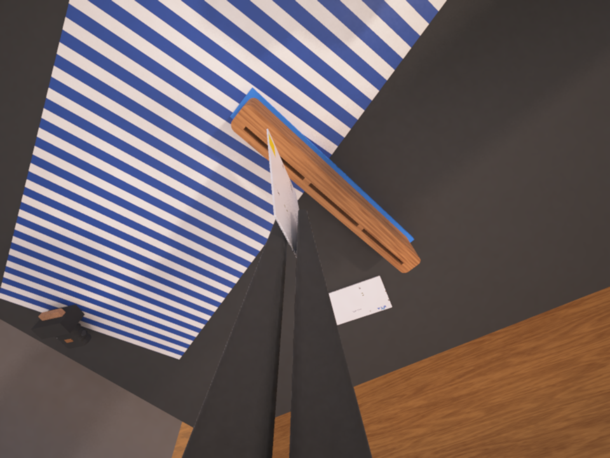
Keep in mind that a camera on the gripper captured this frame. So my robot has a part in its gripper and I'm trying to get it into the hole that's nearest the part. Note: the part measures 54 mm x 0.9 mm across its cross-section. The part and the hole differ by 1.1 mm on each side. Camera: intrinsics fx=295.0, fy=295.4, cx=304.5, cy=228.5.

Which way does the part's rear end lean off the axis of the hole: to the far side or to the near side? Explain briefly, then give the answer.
Leading end at (282, 164)
50 mm back along its center line: (289, 209)
If it were straight, that would be at (280, 194)
The difference has a component of 14.4 px to the far side
At about 1.62 px/mm, that's 14.4 / 1.62 = 8.9 mm
Its rear end leans asin(8.9 / 50) = 10° that way, so its leading end points to the near side
Final answer: far side
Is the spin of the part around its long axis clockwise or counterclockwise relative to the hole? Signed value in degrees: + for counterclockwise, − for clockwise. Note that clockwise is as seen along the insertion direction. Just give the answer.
-28
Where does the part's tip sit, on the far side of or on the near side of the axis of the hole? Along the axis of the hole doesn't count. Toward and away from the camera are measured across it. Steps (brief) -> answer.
Leading end at (282, 164), hole at (275, 154)
Gap along the axis ≈ 14.0 mm
Pushed straight in, it lands at (283, 157)
Its miss has a component of 1.9 px to the far side
Scale that way ≈ 1.34 px/mm
Offset = 1.9 / 1.34 = 1.4 mm
Final answer: far side
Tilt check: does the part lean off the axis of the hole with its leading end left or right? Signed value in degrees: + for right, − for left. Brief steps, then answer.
Leading end at (282, 164)
50 mm back along its center line: (289, 209)
If it were straight, that would be at (280, 194)
The difference has a component of 10.7 px right
At about 1.8 px/mm, that's 10.7 / 1.8 = 5.9 mm
Its rear end leans asin(5.9 / 50) = 7° that way, so its leading end points left
Final answer: -7
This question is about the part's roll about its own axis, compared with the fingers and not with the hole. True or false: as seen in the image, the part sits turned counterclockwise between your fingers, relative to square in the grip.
True
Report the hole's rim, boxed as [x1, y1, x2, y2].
[243, 126, 305, 180]
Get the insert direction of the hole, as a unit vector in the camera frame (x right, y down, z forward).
[-0.04, -0.52, 0.85]
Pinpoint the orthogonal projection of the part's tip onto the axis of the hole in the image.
(274, 161)
